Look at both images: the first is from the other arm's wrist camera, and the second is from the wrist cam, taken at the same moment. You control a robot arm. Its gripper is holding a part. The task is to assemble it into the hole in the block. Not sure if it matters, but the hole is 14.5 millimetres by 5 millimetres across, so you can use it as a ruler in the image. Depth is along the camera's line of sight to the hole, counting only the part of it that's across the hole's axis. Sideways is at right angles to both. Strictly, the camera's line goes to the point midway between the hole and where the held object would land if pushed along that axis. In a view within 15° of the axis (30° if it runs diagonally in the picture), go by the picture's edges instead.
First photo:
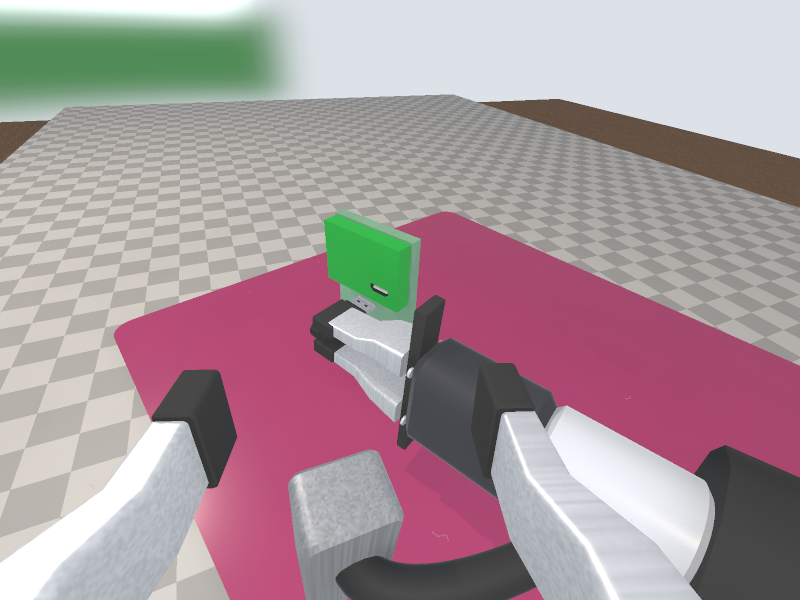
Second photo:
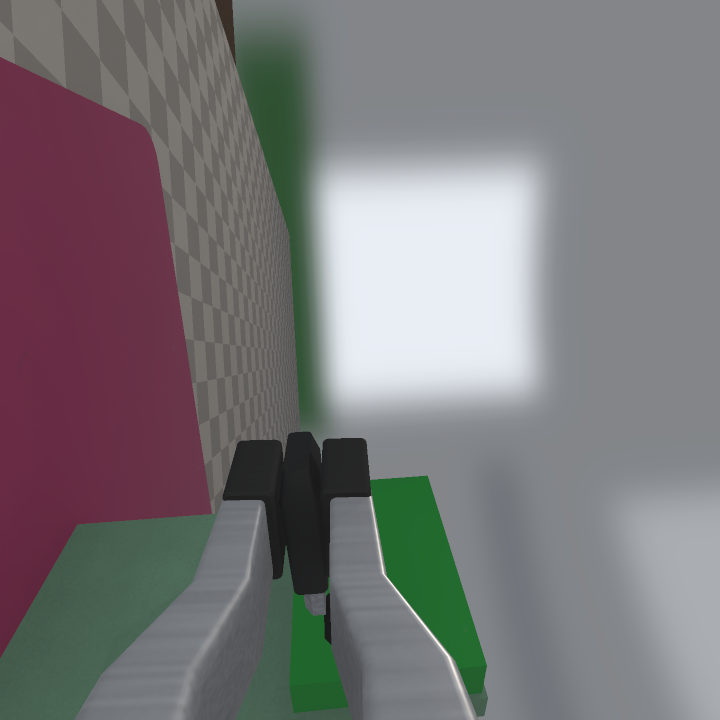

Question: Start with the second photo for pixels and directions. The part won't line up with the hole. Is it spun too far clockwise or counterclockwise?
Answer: It's spun 2° too far clockwise.
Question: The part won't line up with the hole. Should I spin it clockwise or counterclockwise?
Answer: Spin it 2° counterclockwise.
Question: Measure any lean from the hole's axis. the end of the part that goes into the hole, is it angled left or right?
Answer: right
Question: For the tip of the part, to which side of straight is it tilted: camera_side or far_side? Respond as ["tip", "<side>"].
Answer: ["tip", "camera_side"]
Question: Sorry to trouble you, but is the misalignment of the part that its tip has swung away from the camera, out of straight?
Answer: No
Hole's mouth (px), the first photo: (379, 290)
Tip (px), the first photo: (367, 303)
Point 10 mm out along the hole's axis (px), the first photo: (368, 297)
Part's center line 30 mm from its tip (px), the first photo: (330, 327)
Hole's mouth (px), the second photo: (334, 616)
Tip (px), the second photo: (316, 587)
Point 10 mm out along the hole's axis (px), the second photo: (332, 589)
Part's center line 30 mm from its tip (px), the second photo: (303, 487)
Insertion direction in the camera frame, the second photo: [0.02, 0.88, 0.47]
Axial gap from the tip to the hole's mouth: 0.0111 m
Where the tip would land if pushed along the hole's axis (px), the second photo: (319, 617)
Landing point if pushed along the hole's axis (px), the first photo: (379, 295)
